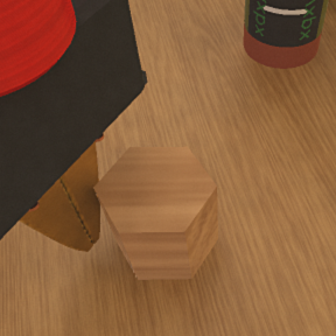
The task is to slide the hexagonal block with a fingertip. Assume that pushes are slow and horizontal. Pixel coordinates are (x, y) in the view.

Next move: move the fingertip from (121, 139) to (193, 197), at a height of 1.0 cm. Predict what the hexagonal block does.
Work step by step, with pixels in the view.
In the view, it goes mostly right.
The center of mass is at (161, 215). Projected to the push's height, it's at (164, 228).
The push's line passes above the center of mass.
Pushing right, above the center of mass, turns it clockwise.
Answer: It slides, and turns clockwise by about 20° (seen from above).
